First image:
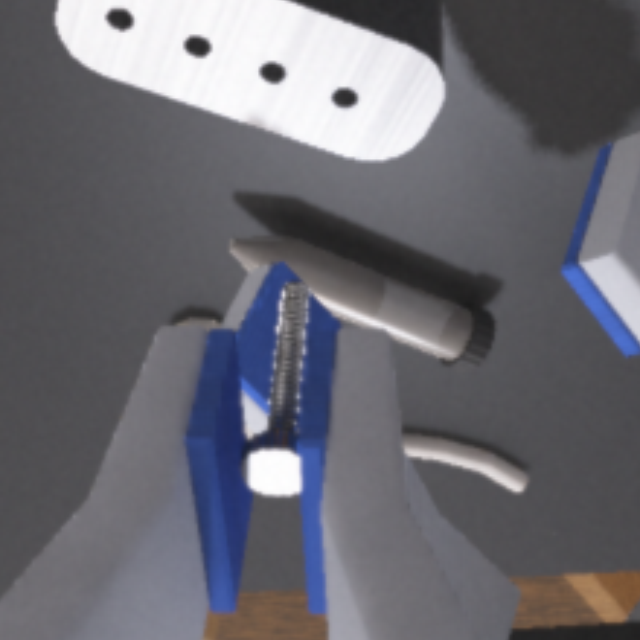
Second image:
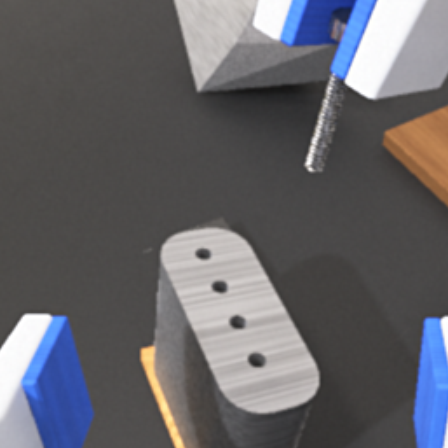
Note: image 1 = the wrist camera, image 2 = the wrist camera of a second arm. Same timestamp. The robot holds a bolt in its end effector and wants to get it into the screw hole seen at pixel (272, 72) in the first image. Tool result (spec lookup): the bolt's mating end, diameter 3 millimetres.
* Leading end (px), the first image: x=296, y=289
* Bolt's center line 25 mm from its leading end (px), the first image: x=276, y=472
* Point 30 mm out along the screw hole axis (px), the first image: x=253, y=236
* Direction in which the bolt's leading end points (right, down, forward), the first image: [0.04, -0.76, 0.65]
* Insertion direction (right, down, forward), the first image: [0.03, -0.80, 0.60]
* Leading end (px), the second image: x=314, y=167
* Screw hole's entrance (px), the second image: x=237, y=322
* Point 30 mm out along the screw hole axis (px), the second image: x=260, y=212
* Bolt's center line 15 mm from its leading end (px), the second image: x=337, y=84
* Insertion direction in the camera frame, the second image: [-0.19, 0.63, 0.75]
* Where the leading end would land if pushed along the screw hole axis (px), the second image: x=272, y=329
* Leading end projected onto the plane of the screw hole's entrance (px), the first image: x=316, y=48
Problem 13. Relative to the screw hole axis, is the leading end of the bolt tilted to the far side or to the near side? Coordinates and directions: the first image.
Far side
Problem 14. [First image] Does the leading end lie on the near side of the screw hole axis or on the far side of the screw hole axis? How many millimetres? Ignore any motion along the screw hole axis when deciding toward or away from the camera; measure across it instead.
Near side, 4.9 mm
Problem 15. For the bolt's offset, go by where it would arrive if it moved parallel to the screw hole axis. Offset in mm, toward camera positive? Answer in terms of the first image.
4.9 mm
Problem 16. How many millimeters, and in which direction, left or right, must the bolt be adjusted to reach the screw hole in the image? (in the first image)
5.4 mm, left
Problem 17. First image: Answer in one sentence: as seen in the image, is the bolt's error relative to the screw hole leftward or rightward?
Its error is rightward.
